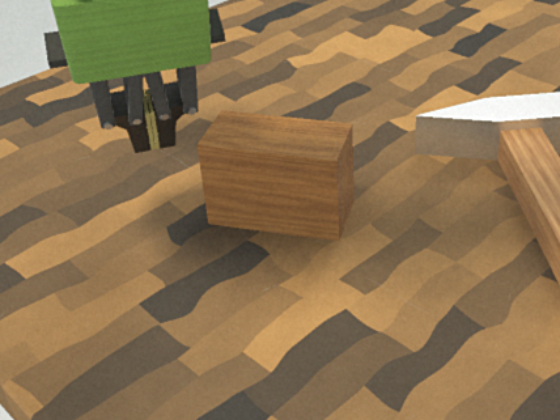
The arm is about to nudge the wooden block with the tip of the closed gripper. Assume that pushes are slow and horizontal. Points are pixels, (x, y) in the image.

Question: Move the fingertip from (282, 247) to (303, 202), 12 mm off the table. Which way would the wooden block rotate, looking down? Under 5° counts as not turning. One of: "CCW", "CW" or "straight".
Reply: CCW
